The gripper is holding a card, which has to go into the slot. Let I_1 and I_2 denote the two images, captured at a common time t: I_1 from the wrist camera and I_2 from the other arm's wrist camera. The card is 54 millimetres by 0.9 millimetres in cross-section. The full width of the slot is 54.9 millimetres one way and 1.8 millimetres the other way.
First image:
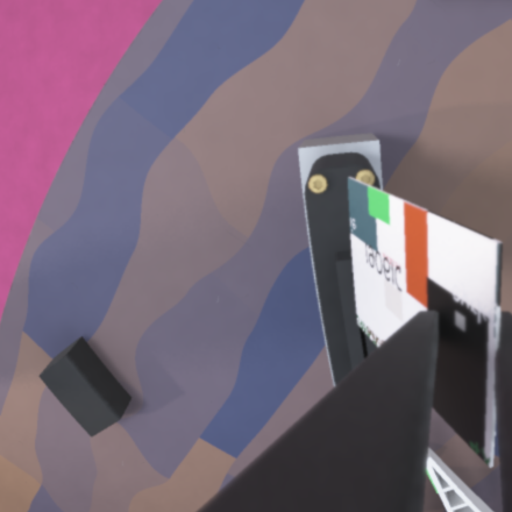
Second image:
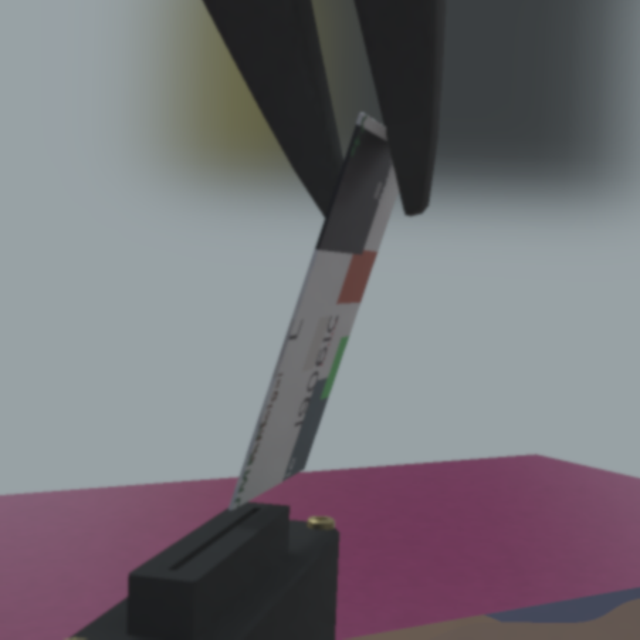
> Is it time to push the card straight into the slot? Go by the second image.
Not yet. Tilt the card's rear end 16 degrees left and 5 degrees away from the camera, pivoting on its tip. Turn it 3 degrees counterclockwise, as seen from its rear end. Shift the card 10.3 mm left and 34.3 mm towards the camera. Then slide it straight in.
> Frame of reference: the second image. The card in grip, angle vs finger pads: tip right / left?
Left
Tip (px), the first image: [353, 253]
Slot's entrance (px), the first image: [363, 339]
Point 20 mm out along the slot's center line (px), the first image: [367, 367]
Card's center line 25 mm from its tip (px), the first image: [379, 276]
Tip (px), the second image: [269, 487]
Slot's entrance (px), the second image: [219, 535]
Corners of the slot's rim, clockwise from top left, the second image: [168, 568], [253, 508], [261, 508], [177, 569]
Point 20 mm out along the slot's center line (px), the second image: [223, 435]
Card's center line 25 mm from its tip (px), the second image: [304, 386]
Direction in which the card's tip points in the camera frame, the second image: [-0.32, 0.94, 0.10]
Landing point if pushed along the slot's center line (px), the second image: [269, 500]
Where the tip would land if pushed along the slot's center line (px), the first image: [352, 251]
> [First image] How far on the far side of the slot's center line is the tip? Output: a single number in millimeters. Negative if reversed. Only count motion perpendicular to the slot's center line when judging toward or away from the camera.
-35.8
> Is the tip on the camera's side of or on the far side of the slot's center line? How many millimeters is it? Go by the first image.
35.8 mm to the camera's side
